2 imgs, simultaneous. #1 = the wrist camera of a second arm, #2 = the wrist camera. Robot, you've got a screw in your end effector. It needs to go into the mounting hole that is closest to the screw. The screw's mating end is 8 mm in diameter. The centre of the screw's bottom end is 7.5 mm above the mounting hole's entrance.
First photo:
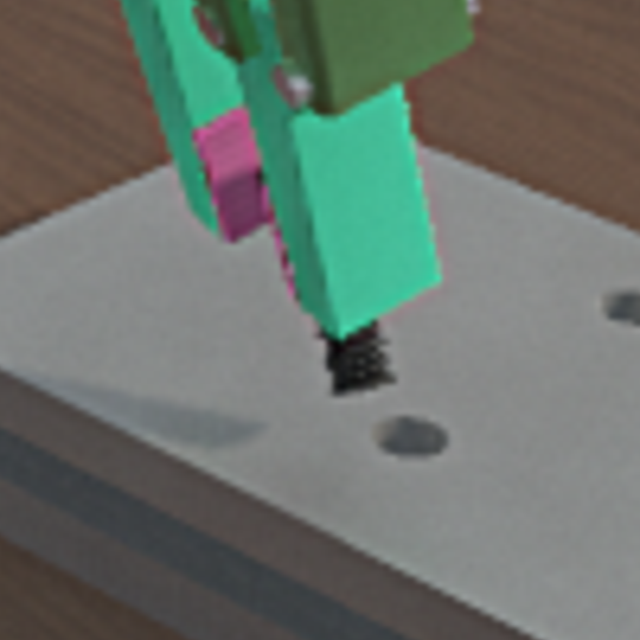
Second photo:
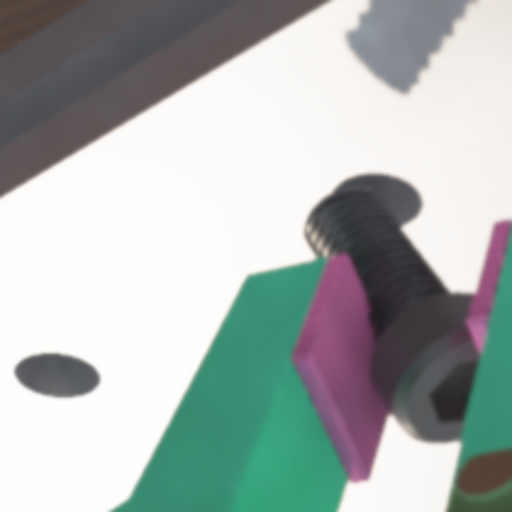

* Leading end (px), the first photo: (363, 389)
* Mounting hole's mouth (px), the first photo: (409, 437)
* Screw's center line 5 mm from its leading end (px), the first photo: (353, 343)
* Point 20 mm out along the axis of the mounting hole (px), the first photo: (428, 275)
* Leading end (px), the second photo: (342, 220)
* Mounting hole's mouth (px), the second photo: (376, 201)
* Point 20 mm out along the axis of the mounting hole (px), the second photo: (364, 374)
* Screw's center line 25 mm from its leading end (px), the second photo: (462, 384)
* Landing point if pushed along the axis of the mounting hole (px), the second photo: (347, 157)
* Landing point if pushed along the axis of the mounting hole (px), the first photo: (356, 449)

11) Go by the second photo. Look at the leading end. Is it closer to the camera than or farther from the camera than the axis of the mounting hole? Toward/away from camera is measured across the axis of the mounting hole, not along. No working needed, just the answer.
Closer

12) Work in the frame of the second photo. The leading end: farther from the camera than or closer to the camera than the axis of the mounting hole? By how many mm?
Closer, 6.2 mm

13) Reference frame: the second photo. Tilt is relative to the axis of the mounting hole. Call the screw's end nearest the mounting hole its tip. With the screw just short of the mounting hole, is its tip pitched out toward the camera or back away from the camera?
Back away from the camera

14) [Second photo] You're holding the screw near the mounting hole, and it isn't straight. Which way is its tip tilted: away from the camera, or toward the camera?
away
